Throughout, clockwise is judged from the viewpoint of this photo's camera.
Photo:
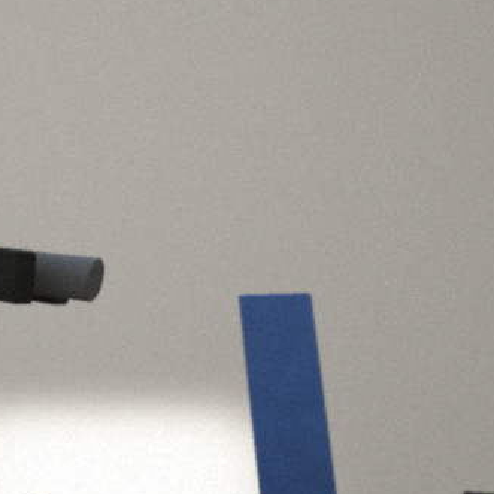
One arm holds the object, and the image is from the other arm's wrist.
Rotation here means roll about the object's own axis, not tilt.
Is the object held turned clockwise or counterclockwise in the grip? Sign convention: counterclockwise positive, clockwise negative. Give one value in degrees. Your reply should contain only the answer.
-25
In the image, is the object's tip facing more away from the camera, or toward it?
toward
